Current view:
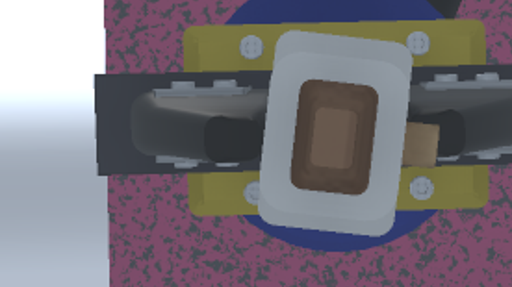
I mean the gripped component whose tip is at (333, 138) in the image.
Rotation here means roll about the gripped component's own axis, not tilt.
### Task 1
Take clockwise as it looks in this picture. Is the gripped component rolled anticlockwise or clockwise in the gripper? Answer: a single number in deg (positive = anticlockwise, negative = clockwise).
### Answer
-8
